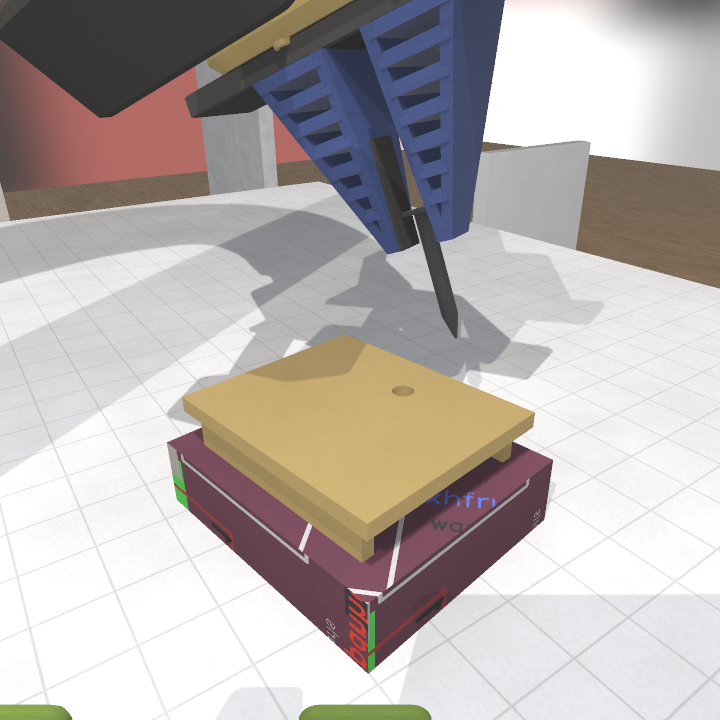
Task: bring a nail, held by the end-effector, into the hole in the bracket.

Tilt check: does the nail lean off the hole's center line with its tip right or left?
Right
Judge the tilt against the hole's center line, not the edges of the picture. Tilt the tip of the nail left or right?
Left
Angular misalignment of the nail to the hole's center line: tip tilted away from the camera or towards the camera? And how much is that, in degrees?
Towards, 9°
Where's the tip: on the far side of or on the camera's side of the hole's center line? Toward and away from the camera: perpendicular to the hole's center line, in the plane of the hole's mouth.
Far side
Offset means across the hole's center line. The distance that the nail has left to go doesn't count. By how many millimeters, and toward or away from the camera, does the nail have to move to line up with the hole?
30.5 mm toward the camera.
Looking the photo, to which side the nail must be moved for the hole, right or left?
Left
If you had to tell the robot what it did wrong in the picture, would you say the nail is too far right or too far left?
I'd say it's too far right.
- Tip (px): [456, 338]
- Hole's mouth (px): [403, 390]
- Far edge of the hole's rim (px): [403, 385]
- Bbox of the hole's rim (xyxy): [391, 385, 414, 396]
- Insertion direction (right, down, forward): [0.01, 0.90, 0.44]
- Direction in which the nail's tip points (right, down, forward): [0.29, 0.93, 0.24]
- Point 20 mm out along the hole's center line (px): [404, 308]
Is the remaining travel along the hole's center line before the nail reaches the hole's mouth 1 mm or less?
Yes
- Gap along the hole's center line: 0.3 mm
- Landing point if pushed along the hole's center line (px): [456, 339]
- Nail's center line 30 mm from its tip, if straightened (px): [462, 227]
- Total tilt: 19°
